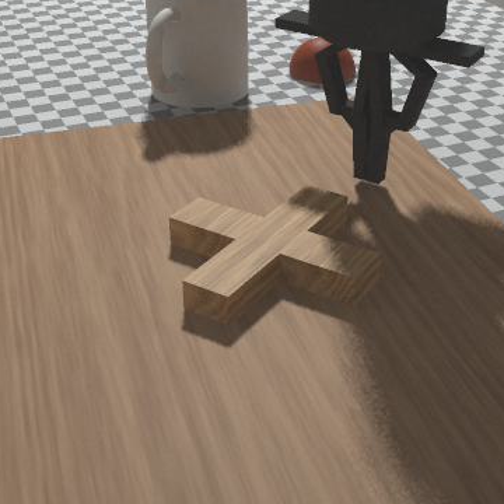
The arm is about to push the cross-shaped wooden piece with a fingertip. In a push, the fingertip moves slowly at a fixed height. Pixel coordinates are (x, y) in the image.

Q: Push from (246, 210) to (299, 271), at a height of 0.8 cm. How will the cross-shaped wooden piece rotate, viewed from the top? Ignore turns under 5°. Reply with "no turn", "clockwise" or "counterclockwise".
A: clockwise
